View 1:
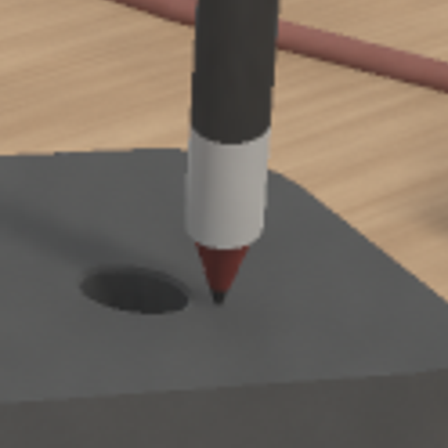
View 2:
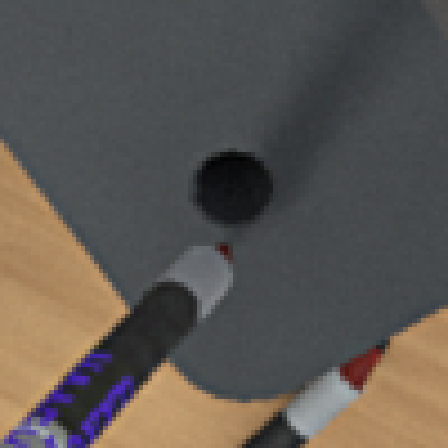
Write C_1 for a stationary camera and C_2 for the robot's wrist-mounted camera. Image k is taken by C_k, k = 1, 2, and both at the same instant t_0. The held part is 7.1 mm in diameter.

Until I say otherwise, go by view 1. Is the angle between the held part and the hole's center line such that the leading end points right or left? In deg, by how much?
Right, 5 deg
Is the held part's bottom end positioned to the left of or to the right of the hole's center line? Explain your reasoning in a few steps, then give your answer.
Leading end at (218, 303), hole at (134, 289)
Gap along the axis ≈ 0.3 mm
Pushed straight in, it lands at (218, 305)
Its miss has a component of 85.2 px right
Scale that way ≈ 10.9 px/mm
Offset = 85.2 / 10.9 = 7.8 mm
Answer: Right
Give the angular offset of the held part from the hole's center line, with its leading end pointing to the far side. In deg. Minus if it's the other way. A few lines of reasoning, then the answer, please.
If it were straight, the held part would be seen about 67° from end-on
It's seen about 50° from end-on
Its rear end leans 67 - 50 = 17° to the near side, so its leading end points to the far side
Answer: 17
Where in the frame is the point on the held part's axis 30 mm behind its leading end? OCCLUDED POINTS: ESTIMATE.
(235, 35)
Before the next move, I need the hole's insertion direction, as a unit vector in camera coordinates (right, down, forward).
[-0.08, 0.87, 0.48]
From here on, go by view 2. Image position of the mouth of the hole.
(232, 189)
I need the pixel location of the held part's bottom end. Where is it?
(229, 245)
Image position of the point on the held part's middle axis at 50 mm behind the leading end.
(75, 413)
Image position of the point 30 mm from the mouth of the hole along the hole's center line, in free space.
(227, 303)
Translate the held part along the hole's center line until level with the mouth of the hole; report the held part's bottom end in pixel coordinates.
(229, 244)
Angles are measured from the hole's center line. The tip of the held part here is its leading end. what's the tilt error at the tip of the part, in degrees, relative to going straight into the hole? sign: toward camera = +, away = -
-4°
